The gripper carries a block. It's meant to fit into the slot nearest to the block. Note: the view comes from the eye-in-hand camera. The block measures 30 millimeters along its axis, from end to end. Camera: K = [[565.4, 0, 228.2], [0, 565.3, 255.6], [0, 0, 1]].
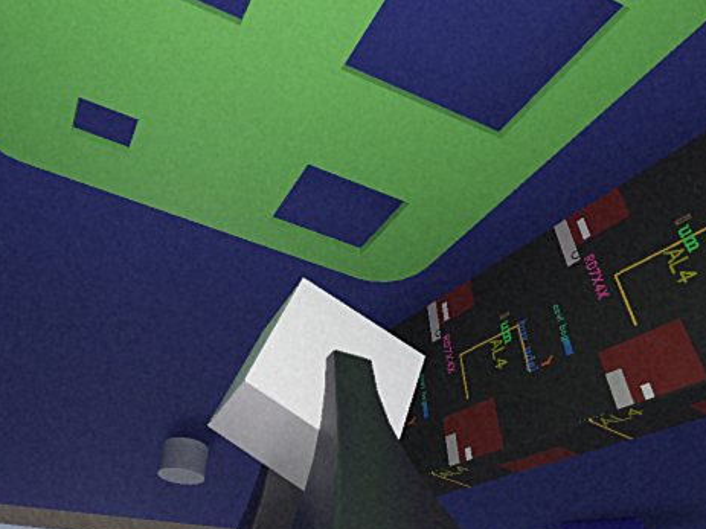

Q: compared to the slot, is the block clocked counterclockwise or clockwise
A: counterclockwise
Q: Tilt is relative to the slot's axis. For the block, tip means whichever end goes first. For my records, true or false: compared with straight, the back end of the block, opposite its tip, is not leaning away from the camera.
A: True
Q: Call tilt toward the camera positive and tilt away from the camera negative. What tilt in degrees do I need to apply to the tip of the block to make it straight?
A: +10°
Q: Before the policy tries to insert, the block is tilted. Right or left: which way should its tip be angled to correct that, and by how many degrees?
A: Left, 19 degrees
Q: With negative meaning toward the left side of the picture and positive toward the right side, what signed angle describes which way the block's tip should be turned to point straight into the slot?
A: -19°
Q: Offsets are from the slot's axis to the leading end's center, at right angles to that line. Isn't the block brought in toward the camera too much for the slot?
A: Yes
